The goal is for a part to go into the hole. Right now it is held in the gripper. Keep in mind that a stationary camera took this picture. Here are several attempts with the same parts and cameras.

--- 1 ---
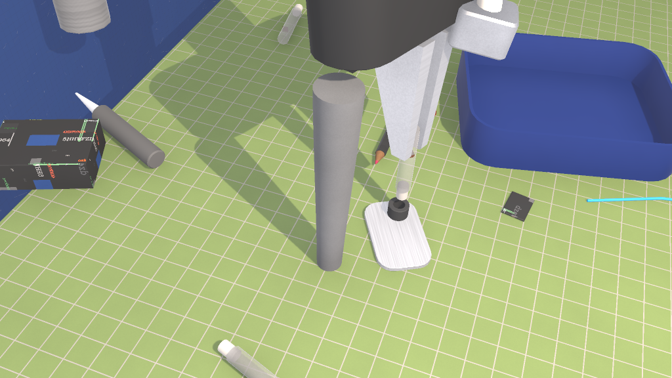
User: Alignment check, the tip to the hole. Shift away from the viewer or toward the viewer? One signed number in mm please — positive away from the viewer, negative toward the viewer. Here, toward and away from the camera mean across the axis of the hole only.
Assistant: -1

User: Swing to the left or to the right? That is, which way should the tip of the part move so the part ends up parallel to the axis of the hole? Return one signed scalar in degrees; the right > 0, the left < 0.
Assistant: -1

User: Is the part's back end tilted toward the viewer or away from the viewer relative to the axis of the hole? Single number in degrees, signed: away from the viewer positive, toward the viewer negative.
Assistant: -1

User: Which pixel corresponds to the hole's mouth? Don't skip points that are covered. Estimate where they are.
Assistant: [399, 204]

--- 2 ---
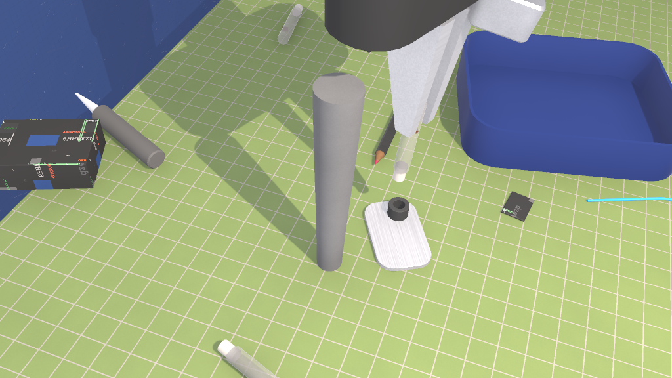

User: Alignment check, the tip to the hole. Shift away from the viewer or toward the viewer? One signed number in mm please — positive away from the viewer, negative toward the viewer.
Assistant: 5

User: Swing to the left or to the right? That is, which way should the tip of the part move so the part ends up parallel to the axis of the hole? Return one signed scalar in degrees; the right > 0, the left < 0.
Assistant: 5

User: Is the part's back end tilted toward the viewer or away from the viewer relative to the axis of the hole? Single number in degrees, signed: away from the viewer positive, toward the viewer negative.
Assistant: 4

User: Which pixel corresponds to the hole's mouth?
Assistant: [399, 204]

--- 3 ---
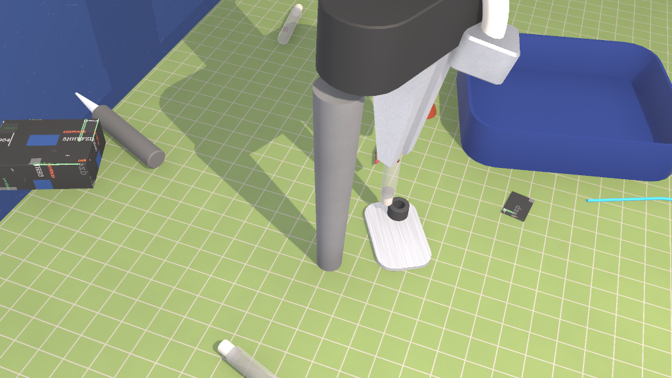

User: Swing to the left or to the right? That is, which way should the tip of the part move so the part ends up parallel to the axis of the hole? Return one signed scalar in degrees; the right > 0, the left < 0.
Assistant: 1

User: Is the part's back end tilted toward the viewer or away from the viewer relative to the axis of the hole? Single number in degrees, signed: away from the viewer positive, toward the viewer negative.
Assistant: 1

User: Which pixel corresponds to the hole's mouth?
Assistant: [399, 204]

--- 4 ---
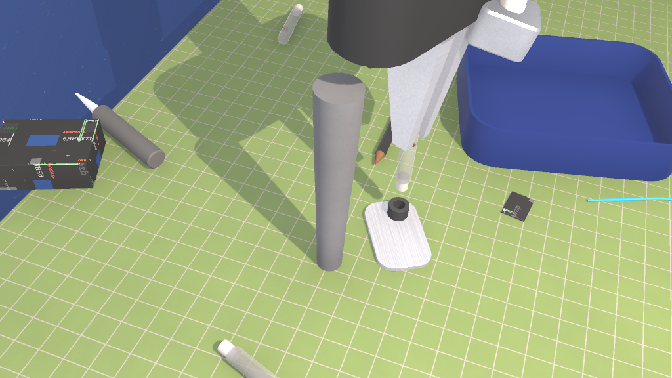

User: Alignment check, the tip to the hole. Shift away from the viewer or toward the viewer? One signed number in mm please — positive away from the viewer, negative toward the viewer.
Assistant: 0

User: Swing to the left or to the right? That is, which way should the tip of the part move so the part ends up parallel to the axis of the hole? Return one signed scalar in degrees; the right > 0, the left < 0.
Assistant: 0

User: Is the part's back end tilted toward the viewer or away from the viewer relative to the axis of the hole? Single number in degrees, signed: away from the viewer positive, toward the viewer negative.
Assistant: 0

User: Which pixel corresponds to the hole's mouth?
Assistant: [399, 204]

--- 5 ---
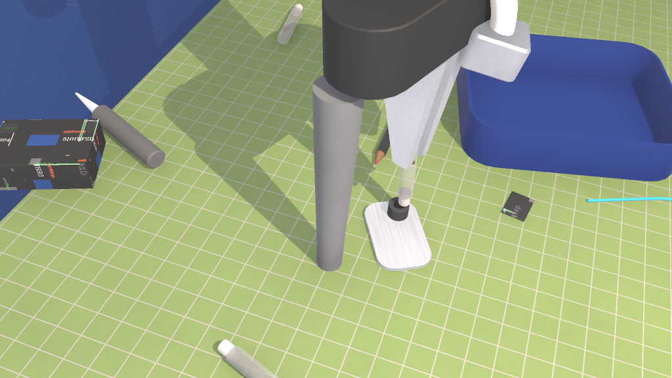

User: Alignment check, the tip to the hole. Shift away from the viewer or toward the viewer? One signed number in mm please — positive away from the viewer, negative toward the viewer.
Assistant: -1

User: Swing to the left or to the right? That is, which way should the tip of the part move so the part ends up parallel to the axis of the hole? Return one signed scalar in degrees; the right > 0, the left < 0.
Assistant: -2

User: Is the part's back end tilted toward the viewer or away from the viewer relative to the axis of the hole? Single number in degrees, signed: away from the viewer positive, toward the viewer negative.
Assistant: -1

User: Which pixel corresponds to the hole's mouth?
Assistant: [399, 204]

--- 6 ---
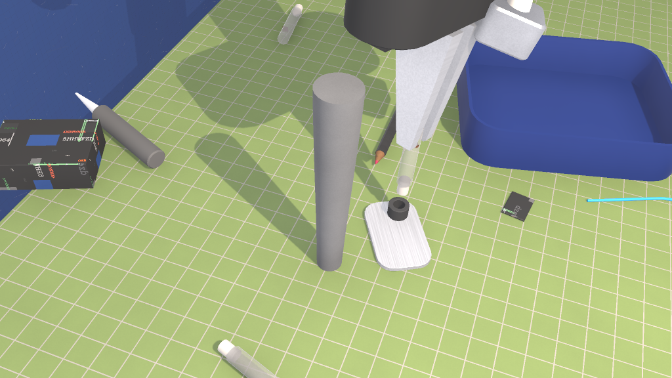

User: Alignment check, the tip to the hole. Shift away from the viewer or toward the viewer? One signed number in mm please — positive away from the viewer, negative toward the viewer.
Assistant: -1

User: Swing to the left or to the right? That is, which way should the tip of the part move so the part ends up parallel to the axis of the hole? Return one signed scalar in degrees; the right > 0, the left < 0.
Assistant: 2

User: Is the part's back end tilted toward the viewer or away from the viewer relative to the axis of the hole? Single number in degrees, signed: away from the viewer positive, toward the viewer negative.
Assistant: 6

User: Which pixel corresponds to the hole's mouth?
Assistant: [399, 204]

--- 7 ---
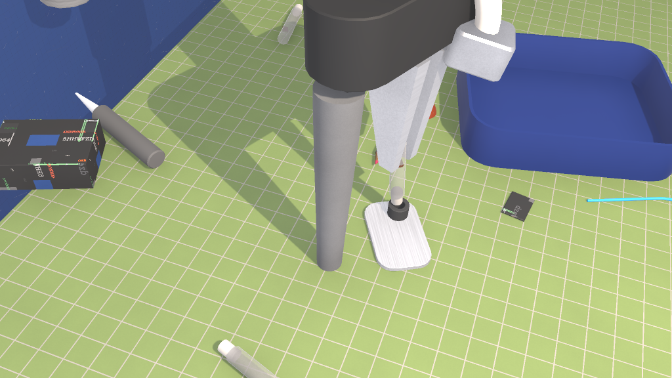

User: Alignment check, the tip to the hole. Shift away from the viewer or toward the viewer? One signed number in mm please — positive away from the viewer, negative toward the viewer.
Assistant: 0

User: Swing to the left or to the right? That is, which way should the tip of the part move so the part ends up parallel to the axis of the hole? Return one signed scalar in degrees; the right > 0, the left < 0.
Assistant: -5

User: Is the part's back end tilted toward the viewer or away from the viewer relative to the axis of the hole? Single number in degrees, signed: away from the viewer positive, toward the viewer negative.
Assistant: -6

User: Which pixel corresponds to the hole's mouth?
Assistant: [399, 204]

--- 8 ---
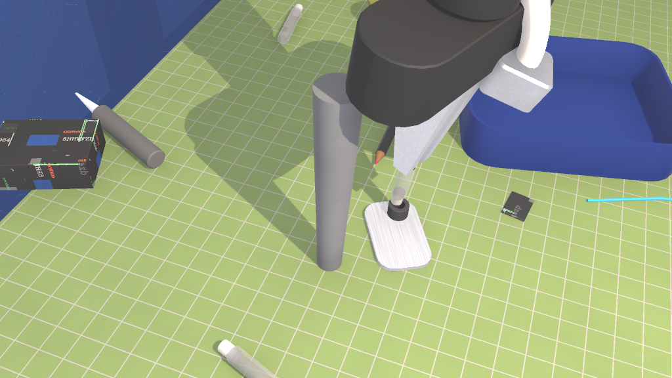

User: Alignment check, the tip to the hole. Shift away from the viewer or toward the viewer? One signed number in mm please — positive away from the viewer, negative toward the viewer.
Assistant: -2

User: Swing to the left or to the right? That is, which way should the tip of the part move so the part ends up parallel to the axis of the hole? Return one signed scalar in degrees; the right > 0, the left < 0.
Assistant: 6

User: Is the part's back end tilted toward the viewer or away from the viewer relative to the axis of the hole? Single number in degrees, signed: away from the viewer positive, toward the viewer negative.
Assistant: -7

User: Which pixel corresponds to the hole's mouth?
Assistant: [399, 204]
